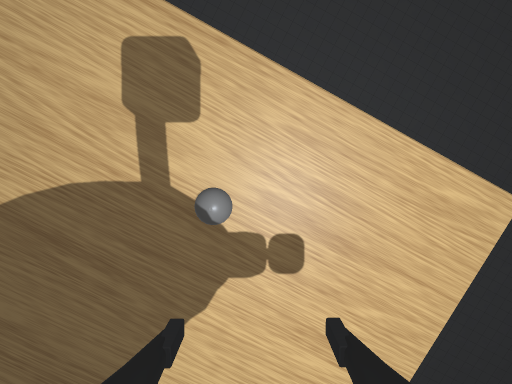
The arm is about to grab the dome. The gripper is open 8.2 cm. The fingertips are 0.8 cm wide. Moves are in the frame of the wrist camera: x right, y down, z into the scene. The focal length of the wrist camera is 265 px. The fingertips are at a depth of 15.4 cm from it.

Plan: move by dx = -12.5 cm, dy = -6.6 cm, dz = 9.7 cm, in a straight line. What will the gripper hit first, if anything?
Nothing

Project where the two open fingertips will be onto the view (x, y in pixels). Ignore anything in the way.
(80, 205) and (167, 205)

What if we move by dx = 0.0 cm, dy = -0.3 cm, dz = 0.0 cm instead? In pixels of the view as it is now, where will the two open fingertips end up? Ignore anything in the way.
(184, 321) and (325, 320)

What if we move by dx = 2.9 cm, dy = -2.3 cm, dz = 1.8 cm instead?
(237, 278) and (363, 277)

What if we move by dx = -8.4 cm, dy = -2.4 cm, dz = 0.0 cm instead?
(40, 285) and (181, 284)

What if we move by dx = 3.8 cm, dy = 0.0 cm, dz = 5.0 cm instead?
(252, 294) and (358, 293)
